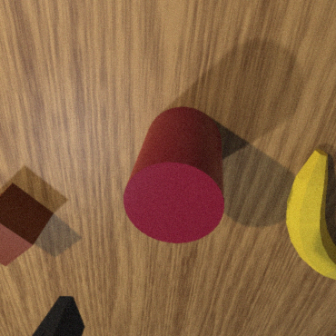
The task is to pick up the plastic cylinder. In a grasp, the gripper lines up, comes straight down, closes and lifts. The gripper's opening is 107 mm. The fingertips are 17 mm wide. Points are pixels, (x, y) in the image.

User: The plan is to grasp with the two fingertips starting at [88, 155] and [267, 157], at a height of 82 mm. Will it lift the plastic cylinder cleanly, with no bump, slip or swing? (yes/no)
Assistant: no
